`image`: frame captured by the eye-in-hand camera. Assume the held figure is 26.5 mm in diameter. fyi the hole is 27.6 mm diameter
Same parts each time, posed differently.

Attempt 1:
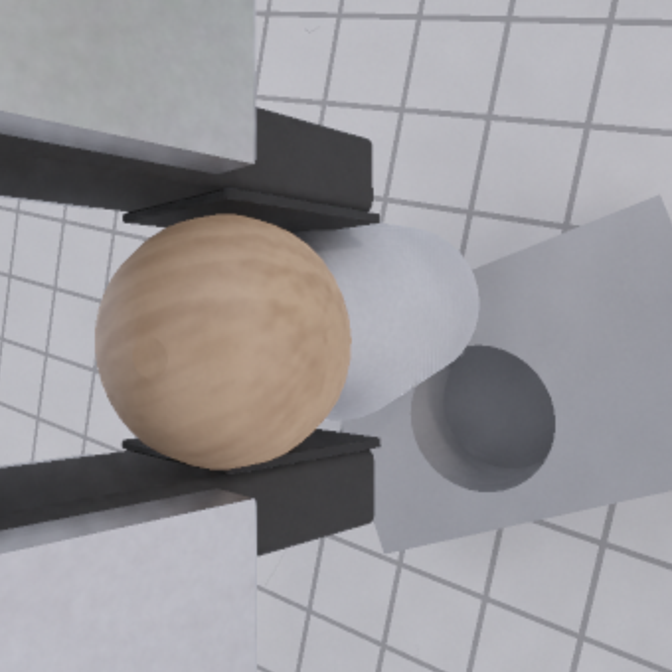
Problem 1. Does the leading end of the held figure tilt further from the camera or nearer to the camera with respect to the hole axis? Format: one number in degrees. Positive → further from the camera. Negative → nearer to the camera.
+4.5
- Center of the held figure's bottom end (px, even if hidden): [404, 303]
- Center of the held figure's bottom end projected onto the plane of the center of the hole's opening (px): [428, 302]

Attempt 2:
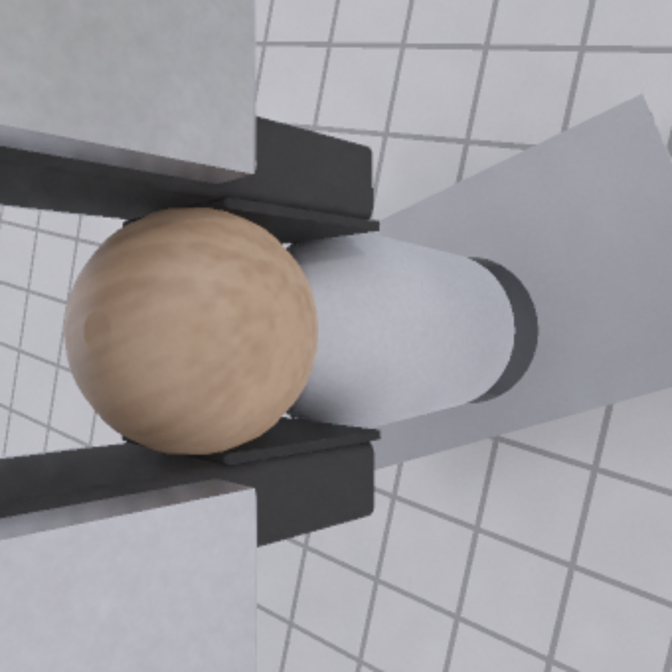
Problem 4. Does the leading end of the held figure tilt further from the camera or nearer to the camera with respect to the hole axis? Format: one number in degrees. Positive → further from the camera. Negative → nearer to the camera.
0.0
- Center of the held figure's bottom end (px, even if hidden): [439, 330]
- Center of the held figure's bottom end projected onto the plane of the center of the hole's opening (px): [464, 329]

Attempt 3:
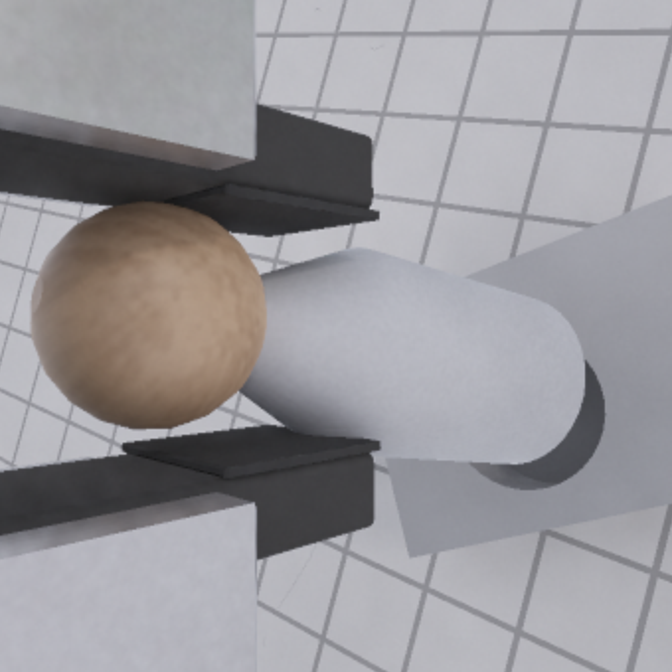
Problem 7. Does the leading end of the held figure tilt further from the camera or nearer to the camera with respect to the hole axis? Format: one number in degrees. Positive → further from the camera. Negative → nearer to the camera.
-20.4
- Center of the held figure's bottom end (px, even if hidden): [511, 379]
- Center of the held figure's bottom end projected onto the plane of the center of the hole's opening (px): [533, 384]

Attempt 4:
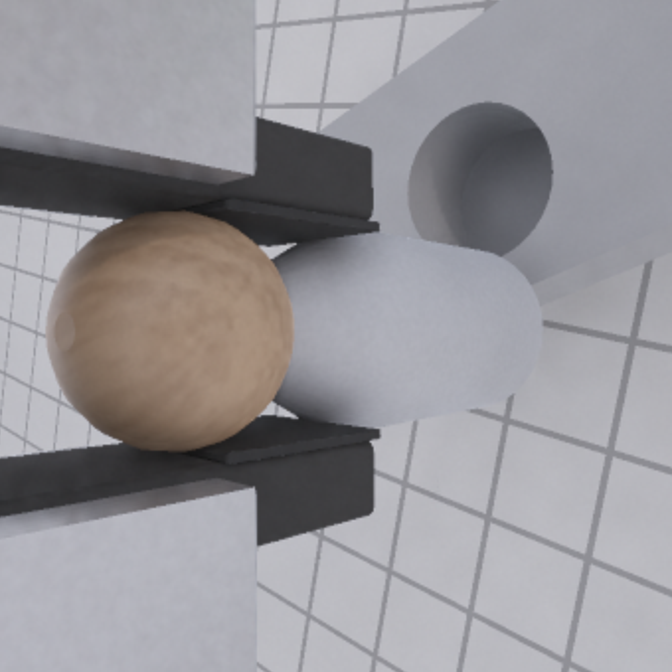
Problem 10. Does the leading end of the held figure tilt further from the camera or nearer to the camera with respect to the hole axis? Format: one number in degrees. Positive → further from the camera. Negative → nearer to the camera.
0.0
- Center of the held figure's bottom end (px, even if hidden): [468, 329]
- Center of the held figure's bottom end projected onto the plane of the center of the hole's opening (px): [476, 328]

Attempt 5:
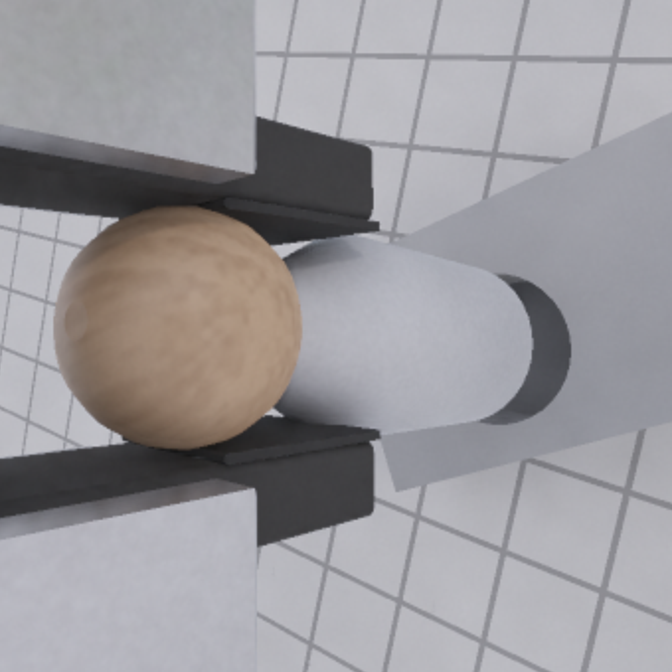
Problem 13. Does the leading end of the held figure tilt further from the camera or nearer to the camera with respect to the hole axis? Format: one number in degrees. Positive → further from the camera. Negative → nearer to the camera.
-3.9
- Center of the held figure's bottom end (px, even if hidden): [457, 343]
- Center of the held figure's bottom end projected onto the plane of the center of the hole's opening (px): [482, 343]

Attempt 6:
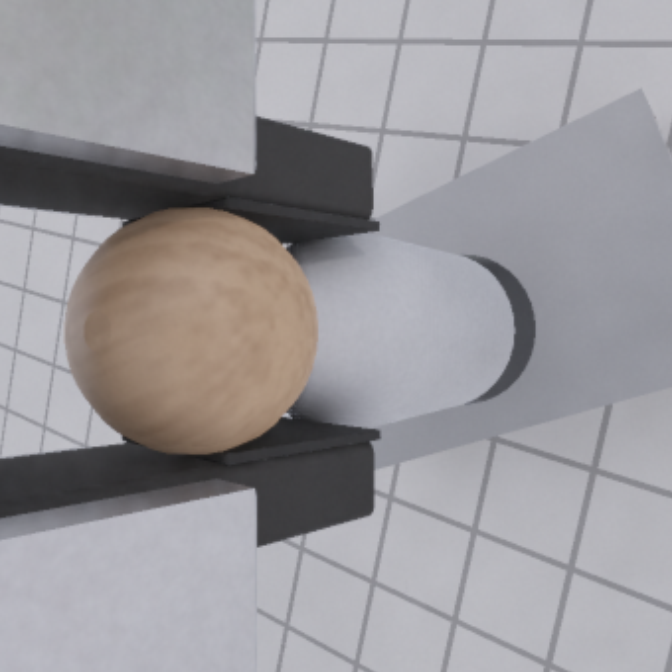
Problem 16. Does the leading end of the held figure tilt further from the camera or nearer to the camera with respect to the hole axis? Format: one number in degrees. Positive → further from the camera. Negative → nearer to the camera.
+0.2
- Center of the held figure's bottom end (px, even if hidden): [439, 330]
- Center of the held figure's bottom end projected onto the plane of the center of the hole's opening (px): [460, 329]

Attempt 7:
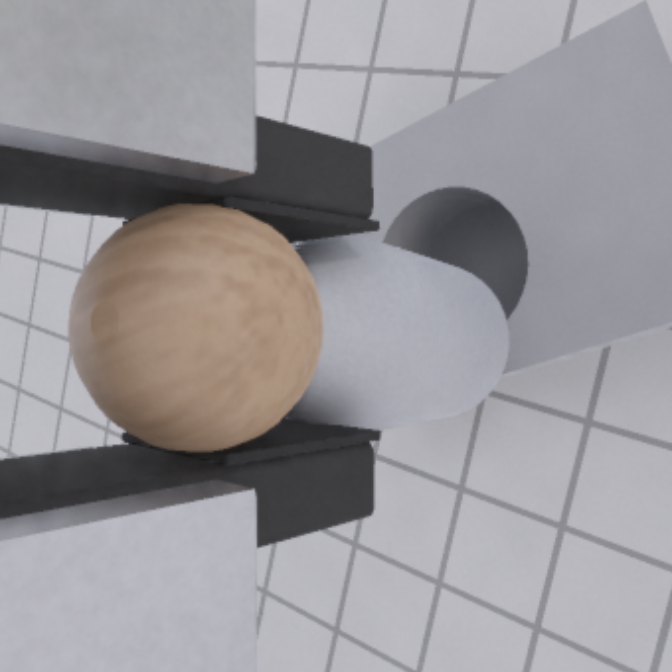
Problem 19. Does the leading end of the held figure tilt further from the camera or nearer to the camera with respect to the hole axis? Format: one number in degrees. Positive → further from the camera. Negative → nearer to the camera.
+1.3
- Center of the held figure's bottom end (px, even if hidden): [434, 340]
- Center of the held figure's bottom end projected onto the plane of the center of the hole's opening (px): [435, 340]

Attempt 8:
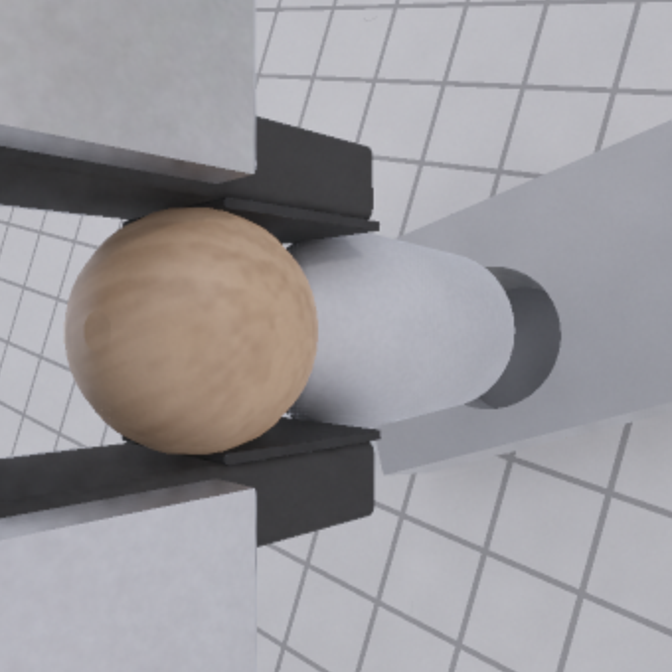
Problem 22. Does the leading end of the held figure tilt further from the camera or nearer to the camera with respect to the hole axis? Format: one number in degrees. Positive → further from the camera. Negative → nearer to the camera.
+3.7
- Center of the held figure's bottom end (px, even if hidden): [439, 330]
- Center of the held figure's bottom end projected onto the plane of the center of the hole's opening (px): [474, 343]
